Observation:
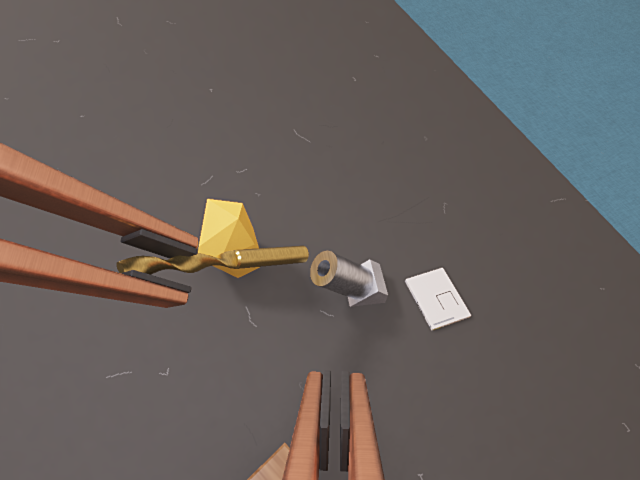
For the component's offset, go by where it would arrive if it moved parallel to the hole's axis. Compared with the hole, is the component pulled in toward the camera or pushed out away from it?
Pushed out

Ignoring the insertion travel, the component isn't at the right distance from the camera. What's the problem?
It's too far from the camera.

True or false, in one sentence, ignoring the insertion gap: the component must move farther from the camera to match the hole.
False, it must not move farther from the camera.

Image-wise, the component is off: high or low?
High

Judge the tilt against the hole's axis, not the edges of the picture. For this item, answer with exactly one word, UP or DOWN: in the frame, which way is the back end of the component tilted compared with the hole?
DOWN

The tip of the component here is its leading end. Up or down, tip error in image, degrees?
Up 21°
